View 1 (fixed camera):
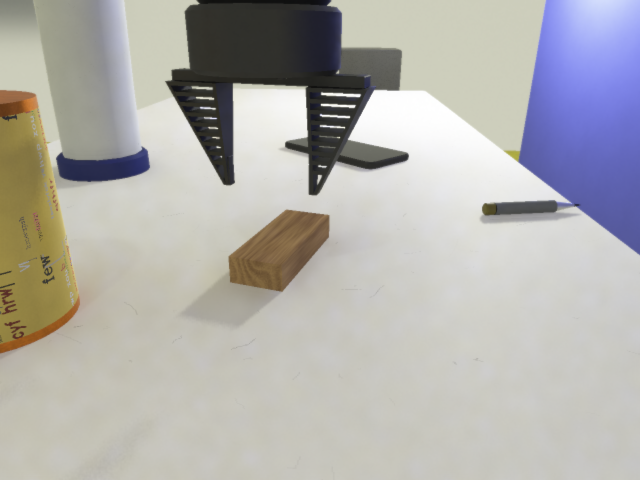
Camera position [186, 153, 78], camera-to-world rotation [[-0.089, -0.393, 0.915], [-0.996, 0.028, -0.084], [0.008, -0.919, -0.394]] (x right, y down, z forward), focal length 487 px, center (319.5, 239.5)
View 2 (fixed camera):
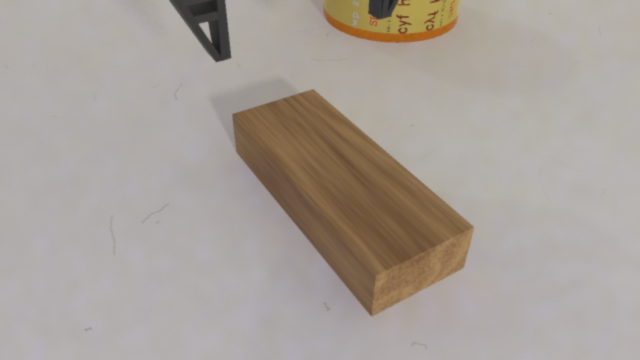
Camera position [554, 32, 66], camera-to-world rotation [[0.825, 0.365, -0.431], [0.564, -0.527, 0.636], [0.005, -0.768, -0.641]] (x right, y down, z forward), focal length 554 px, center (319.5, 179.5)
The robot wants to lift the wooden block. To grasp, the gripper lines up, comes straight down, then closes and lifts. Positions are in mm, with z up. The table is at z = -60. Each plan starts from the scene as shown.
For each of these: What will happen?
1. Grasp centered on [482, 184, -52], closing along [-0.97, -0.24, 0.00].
A finger hits the wooden block on the way in.
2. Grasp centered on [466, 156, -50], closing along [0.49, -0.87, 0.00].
A finger hits the wooden block on the way in.
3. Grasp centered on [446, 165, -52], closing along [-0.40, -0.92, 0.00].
It's held firmly, and lifts cleanly.
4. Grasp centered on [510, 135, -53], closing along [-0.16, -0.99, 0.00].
It's held firmly, and lifts cleanly.
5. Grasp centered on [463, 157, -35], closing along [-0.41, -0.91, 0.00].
The fingers miss it, and close on air.
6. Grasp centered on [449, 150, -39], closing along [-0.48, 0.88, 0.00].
The fingers miss it, and close on air.
